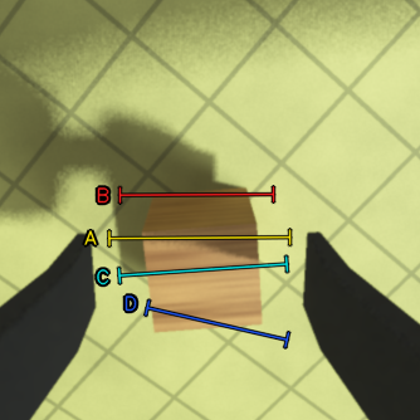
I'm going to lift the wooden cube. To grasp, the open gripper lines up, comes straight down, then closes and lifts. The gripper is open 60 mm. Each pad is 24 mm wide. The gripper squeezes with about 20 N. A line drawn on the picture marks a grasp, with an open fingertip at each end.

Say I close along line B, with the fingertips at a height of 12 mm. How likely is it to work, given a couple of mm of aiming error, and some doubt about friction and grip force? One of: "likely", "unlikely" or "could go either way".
likely
